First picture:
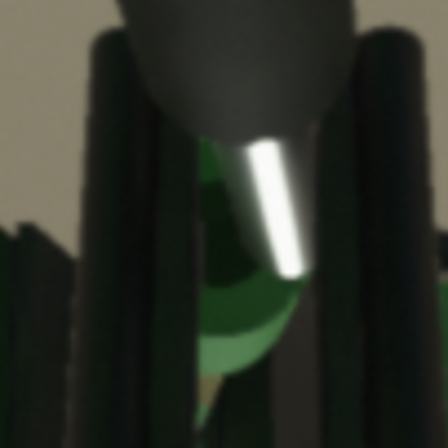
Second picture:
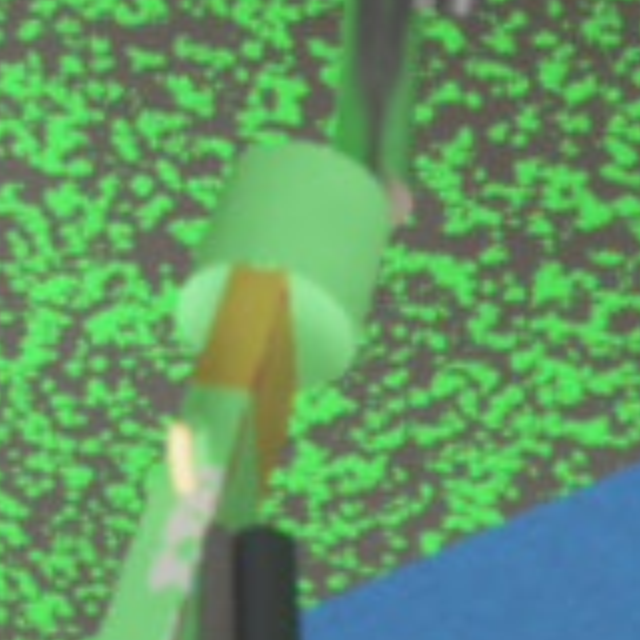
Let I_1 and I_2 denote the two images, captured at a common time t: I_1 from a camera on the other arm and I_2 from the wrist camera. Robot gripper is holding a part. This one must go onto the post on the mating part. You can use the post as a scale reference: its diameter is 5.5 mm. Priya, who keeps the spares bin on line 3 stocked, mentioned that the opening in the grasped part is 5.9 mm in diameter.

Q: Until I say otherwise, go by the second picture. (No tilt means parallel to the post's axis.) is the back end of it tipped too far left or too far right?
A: left

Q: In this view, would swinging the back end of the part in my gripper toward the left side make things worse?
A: Yes

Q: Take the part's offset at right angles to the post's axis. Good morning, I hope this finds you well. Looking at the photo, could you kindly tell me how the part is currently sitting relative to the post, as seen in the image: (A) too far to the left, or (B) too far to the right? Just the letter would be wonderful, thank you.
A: A

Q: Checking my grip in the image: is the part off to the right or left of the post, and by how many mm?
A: Left, 4.0 mm
